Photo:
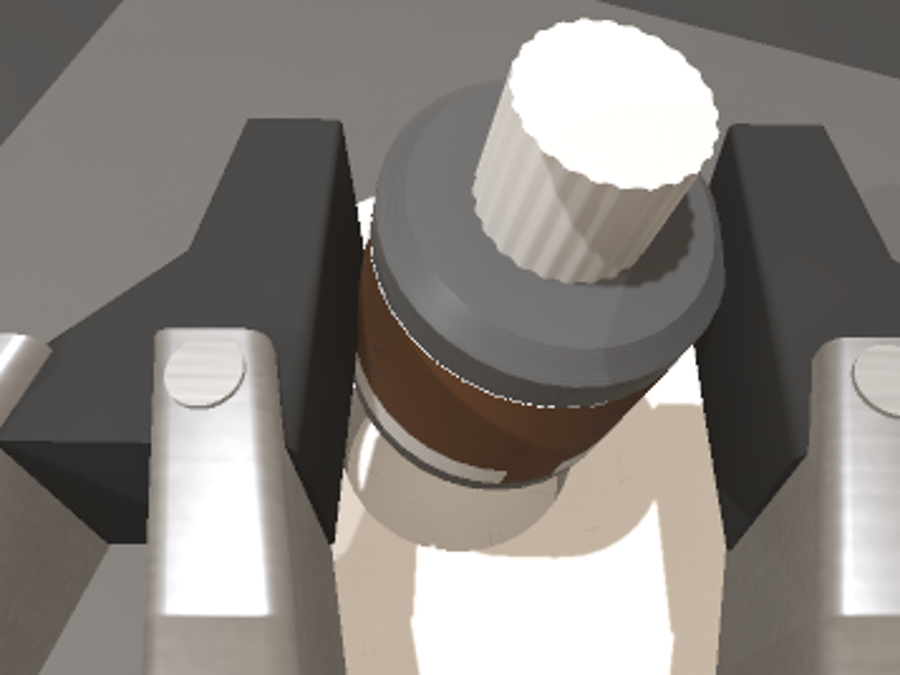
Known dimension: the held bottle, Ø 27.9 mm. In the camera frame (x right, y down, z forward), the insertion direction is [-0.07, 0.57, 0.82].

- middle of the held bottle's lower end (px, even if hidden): (483,360)
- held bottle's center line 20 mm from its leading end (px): (531,266)
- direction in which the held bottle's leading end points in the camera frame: [-0.20, 0.52, 0.83]
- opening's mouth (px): (457,432)
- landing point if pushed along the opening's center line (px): (469,453)
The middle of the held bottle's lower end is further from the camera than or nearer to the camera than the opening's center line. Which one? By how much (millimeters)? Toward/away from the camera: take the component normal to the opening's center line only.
2.7 mm nearer
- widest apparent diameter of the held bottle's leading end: 231 px
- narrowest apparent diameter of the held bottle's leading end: 208 px
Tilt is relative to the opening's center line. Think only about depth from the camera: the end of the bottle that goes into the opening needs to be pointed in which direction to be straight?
Toward the camera
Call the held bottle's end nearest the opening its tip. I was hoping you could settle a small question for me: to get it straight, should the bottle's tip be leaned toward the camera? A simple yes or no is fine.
Yes
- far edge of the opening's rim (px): (472,330)
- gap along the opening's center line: 27.3 mm
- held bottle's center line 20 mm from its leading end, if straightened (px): (500,255)
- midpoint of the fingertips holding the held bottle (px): (529,202)
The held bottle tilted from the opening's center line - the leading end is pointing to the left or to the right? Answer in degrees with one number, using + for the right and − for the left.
-7.8
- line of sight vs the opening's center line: 21.7°
